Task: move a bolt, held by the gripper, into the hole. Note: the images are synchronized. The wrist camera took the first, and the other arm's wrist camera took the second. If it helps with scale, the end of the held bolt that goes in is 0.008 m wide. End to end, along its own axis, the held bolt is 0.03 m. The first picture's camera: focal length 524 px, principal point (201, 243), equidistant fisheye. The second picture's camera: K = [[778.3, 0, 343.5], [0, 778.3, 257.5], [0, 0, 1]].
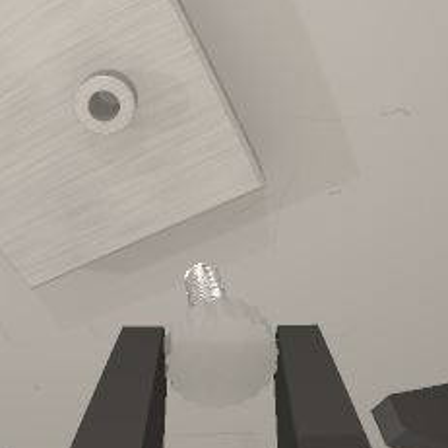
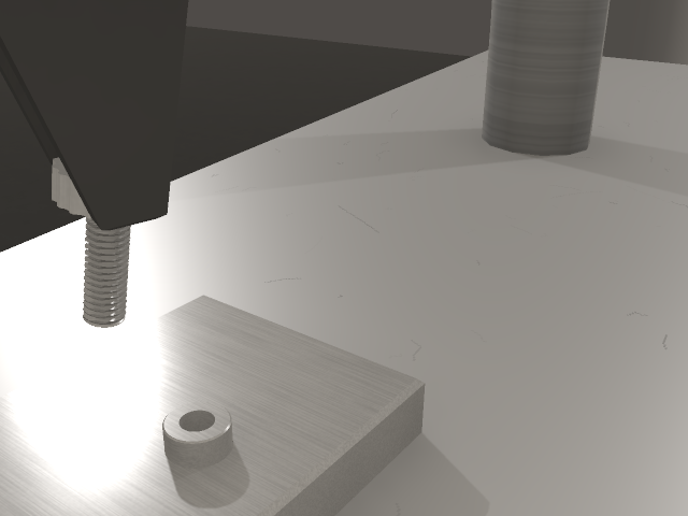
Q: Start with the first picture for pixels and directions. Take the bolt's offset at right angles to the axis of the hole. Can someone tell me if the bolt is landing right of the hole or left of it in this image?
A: It's landing right of it.
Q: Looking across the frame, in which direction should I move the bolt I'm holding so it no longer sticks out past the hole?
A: To the left.
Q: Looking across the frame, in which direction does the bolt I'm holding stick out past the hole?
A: To the right.
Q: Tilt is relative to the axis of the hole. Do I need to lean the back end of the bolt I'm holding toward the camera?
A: No.
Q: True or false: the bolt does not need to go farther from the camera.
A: True
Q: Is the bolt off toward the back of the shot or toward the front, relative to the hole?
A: Toward the back
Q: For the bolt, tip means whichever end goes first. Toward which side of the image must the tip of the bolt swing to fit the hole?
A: Right
